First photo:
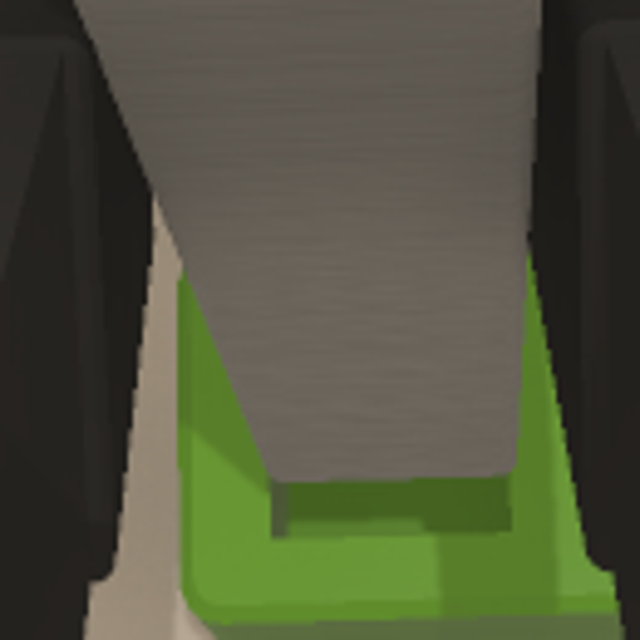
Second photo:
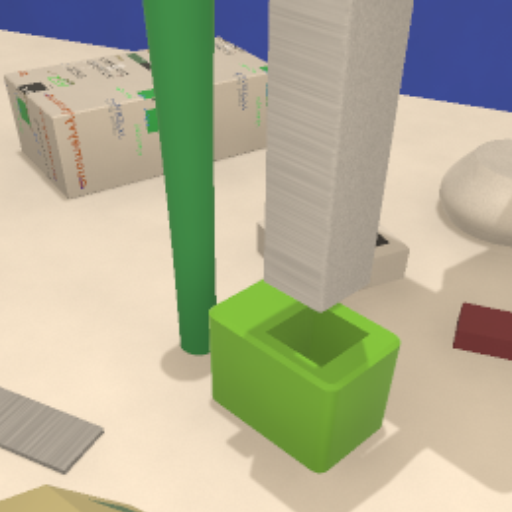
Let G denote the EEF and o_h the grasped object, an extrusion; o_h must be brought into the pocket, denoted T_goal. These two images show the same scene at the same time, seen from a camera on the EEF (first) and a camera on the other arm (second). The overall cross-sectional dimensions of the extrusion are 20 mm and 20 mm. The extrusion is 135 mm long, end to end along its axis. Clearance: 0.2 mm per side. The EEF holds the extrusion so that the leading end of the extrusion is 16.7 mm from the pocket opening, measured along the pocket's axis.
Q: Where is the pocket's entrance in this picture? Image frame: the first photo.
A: (386, 412)
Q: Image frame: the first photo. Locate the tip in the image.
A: (386, 351)
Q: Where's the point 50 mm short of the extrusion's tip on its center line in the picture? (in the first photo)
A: (361, 187)
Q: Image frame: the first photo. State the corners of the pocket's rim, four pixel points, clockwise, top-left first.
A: (265, 298), (497, 289), (512, 532), (270, 540)
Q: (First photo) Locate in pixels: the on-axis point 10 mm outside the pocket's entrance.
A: (379, 389)
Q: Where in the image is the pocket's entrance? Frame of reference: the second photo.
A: (318, 333)
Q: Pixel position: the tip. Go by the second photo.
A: (316, 280)
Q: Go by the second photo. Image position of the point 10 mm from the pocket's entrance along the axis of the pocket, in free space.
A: (321, 302)
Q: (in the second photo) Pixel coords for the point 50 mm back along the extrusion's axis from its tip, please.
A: (336, 57)
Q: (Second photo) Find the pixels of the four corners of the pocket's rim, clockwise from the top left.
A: (265, 332), (314, 302), (370, 334), (321, 367)
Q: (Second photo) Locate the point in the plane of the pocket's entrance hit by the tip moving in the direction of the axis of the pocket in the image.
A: (311, 334)
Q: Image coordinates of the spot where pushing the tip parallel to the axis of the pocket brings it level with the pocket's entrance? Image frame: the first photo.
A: (396, 393)
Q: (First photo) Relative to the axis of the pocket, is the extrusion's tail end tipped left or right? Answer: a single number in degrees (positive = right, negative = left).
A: +1
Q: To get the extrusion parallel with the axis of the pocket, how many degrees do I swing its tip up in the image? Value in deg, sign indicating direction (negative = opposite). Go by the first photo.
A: 0
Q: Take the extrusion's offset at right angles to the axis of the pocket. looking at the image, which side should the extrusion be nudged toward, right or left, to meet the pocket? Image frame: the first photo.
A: left
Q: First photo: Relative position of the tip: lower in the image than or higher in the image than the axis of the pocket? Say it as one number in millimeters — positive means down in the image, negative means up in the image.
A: -2
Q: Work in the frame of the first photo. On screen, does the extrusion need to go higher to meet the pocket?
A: No
